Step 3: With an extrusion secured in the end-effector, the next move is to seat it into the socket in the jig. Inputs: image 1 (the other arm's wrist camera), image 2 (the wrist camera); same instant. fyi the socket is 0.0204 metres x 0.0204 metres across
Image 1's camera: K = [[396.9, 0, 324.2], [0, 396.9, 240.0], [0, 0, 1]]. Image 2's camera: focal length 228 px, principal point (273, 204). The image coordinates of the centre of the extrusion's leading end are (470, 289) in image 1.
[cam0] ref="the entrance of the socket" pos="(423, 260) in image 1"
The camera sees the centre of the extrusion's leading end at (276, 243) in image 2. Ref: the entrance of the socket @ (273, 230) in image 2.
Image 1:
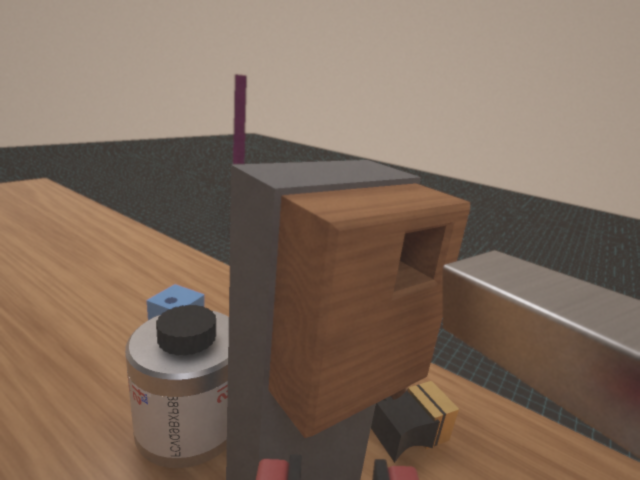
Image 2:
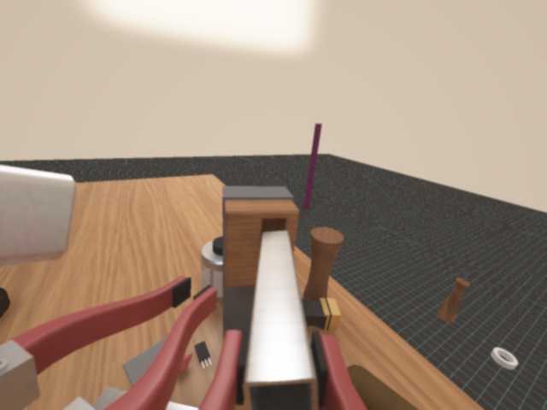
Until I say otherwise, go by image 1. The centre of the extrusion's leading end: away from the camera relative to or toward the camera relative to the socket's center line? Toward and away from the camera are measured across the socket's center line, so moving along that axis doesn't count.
Toward

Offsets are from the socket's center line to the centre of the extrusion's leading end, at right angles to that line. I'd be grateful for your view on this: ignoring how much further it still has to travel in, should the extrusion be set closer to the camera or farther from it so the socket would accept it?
farther
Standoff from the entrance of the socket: 19.6 mm
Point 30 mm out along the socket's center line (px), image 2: (282, 251)
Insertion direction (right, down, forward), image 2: [-0.20, -0.39, 0.90]
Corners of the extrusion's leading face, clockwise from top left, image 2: (261, 232), (288, 230), (290, 255), (263, 256)
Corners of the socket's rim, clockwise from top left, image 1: (408, 235), (450, 227), (437, 281), (396, 294)

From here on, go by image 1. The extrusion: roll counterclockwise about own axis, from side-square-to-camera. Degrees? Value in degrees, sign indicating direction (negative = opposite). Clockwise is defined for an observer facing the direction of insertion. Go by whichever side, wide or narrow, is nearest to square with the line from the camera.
+35

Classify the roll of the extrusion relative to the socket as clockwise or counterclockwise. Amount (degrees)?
Counterclockwise, 8 deg

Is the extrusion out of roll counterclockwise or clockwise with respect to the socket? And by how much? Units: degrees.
Counterclockwise, 8 deg
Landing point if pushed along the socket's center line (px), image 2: (270, 231)

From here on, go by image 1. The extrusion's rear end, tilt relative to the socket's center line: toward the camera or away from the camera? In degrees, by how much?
Toward, 15 deg

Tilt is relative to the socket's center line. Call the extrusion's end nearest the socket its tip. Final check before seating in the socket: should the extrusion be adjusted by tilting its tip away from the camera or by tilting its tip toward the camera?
It should be adjusted by tilting its tip 15° toward the camera.

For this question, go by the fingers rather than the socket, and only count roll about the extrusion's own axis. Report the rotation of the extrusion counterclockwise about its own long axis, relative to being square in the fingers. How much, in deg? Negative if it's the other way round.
+8
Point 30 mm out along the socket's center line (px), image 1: (508, 304)
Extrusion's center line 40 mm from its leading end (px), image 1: (618, 362)

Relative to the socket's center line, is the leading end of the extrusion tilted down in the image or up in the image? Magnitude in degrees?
Down, 2 deg

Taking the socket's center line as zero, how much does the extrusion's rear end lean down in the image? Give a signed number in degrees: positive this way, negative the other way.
-2
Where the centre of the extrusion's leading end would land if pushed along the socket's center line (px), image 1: (418, 262)
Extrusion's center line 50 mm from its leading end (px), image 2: (277, 281)

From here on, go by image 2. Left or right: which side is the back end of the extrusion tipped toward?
Left

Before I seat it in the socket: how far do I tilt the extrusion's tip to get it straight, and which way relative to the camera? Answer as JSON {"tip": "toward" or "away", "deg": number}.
{"tip": "toward", "deg": 13}

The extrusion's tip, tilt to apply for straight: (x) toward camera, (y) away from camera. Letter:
x
